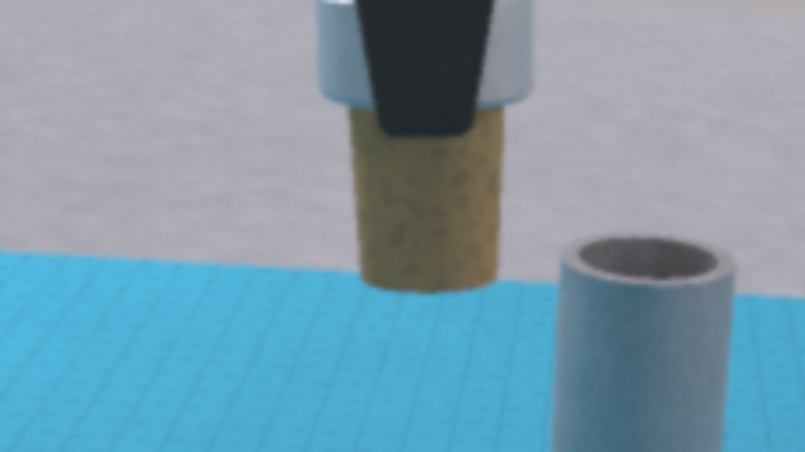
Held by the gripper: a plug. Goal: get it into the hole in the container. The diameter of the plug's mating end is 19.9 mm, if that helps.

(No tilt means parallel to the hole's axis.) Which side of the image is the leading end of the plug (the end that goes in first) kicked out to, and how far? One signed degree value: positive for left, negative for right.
-2°
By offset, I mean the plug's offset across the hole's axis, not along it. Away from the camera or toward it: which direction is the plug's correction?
Away from the camera.
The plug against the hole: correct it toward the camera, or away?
away
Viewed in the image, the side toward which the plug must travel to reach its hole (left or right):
Right
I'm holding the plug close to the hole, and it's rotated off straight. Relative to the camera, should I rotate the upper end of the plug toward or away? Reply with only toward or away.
toward
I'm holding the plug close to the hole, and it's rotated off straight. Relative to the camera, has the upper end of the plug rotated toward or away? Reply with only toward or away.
away
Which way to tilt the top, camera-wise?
Toward the camera.
